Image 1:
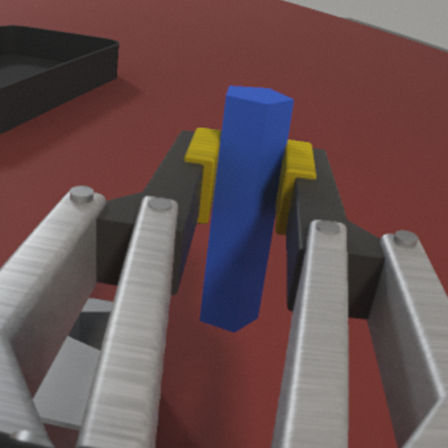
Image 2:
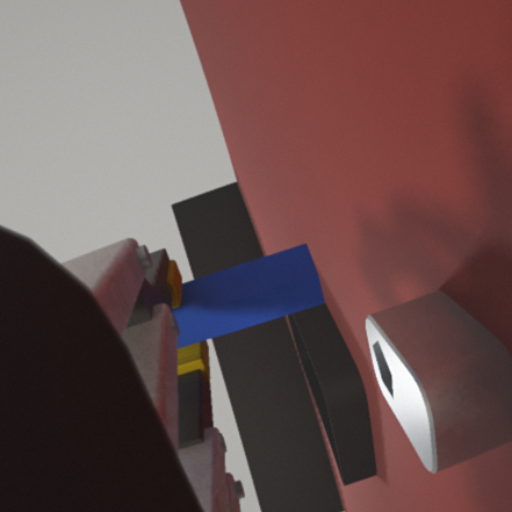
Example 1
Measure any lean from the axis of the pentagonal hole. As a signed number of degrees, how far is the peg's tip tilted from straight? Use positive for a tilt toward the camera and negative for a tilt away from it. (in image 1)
+3°
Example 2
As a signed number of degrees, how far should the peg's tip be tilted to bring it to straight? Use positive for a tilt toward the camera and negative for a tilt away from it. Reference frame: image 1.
-3°
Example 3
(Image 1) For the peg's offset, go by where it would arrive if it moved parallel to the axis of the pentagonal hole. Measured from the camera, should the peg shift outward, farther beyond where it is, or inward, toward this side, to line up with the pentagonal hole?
Outward
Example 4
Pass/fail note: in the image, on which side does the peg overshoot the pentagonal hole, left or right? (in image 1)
Right
